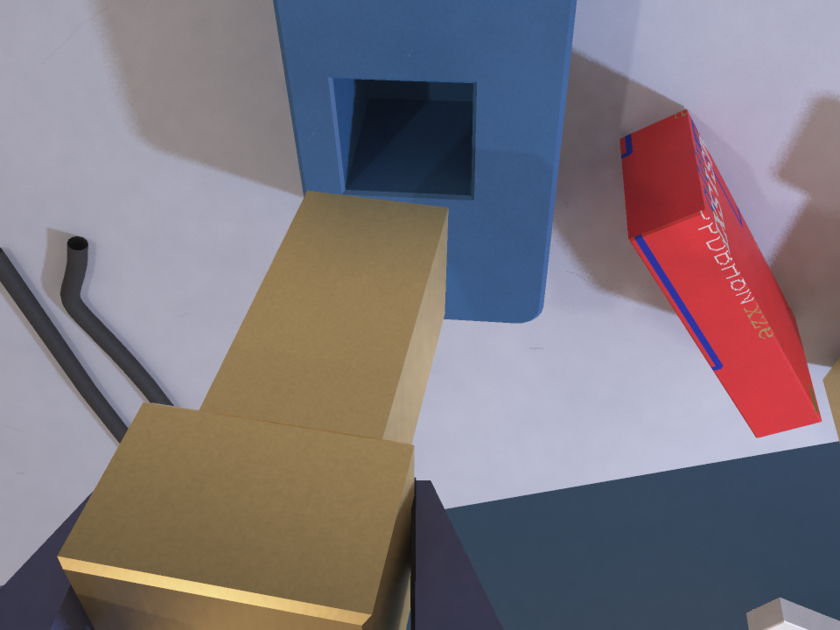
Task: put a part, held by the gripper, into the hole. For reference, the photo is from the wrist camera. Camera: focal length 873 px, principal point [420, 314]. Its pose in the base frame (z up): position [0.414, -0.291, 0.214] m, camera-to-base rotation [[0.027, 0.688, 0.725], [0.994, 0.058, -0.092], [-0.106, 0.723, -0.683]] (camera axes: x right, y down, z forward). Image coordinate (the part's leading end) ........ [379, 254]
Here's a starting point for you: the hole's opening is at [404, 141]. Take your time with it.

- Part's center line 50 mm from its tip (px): [311, 444]
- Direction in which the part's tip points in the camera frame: [0.19, -0.68, 0.71]
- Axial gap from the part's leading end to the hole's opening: 38.7 mm
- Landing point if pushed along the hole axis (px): [401, 144]
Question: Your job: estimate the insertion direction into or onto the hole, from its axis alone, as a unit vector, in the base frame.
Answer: [0.00, 0.00, -1.00]
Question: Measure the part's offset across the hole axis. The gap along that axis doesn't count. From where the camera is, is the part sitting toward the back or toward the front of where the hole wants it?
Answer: back
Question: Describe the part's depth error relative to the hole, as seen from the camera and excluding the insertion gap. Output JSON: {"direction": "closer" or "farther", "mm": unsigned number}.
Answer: {"direction": "farther", "mm": 0.8}
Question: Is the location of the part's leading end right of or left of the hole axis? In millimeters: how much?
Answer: Left, 0.6 mm
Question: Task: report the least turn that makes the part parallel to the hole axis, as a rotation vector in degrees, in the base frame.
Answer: [-5, 3, 0]
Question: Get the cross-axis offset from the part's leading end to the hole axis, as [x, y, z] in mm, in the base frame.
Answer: [-0.6, 0.8, 0.0]
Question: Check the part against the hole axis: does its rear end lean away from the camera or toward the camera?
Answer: Toward
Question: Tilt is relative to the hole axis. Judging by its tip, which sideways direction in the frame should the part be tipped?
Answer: Left
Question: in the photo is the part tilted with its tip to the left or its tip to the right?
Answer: right
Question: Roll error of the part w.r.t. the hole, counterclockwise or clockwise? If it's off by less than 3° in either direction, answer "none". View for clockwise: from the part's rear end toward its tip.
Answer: none
